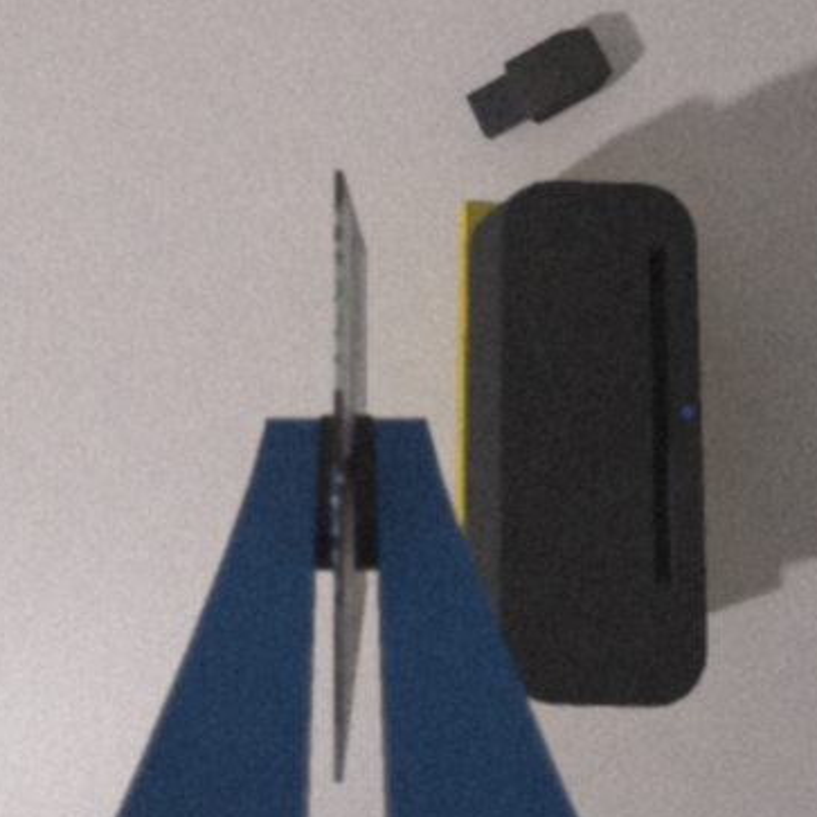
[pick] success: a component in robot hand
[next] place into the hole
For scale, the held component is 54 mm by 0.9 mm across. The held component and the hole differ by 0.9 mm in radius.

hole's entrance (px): (660,410)
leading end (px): (364,413)
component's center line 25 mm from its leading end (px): (359,422)
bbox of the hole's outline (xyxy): [649, 246, 672, 584]
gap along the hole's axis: 6.6 mm
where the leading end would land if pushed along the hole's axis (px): (362,411)
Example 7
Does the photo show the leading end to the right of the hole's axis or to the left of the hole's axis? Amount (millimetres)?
51.1 mm left
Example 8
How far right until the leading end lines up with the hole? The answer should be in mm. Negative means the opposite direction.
51.1
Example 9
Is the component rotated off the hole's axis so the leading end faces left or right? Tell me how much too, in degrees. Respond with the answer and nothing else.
4.2° right
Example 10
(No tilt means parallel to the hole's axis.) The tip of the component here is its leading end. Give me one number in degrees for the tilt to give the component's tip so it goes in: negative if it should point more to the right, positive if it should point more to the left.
+4.2°
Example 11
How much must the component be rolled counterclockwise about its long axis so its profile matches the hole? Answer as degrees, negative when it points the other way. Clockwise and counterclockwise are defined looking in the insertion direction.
-1.8
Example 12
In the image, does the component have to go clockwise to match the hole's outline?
Yes.
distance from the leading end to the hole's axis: 51.1 mm
